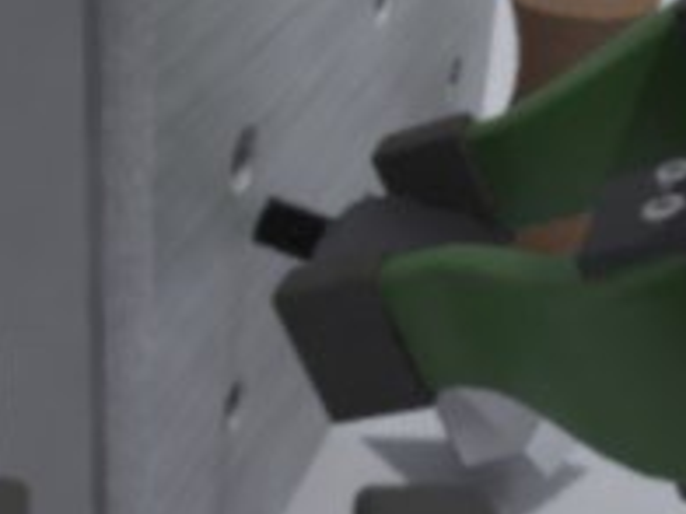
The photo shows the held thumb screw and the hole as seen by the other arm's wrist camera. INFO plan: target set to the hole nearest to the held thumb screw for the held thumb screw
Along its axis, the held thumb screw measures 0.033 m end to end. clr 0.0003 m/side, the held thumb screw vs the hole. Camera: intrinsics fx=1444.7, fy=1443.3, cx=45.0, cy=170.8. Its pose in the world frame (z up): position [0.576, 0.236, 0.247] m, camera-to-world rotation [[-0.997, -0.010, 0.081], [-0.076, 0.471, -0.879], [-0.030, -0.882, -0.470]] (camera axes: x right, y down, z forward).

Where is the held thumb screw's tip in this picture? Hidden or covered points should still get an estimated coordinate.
(262, 219)

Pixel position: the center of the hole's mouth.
(244, 158)

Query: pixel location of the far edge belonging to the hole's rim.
(253, 161)

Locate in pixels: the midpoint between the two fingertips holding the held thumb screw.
(360, 268)

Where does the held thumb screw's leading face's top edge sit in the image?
(271, 193)

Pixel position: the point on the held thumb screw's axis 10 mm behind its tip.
(329, 244)

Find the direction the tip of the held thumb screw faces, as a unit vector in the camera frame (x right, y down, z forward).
[-0.87, -0.34, 0.36]

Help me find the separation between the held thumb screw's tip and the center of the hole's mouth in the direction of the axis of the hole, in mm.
2.5 mm

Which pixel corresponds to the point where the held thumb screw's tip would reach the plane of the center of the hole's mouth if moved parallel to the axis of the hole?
(245, 215)

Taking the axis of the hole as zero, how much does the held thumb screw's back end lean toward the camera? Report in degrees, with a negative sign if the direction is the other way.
-4

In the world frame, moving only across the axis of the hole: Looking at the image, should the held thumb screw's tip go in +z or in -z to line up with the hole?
+z

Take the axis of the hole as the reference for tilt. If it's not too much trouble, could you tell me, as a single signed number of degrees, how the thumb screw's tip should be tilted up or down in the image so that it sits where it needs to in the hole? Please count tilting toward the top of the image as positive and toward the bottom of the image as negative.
-8°

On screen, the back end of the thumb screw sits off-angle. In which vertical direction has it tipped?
Down

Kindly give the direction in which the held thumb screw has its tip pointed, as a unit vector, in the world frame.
[0.90, -0.40, 0.16]

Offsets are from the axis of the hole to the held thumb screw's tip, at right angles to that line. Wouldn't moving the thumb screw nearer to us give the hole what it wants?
Yes

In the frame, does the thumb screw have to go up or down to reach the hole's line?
It has to go up in the frame.

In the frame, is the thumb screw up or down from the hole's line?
It's down from the line in the frame.

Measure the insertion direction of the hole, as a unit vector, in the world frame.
[0.92, -0.40, 0.00]

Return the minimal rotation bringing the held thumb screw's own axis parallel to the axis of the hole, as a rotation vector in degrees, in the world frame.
[4, 8, 0]
